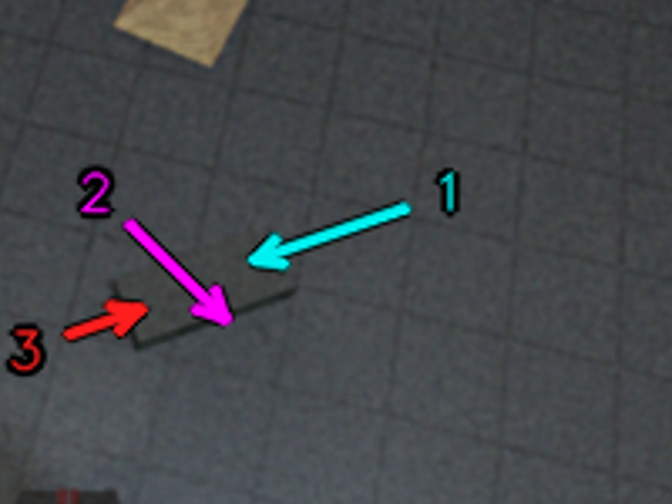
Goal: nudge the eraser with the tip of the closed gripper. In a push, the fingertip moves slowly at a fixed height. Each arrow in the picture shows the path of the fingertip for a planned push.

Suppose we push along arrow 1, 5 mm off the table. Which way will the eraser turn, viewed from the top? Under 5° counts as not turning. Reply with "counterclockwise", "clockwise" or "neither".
neither
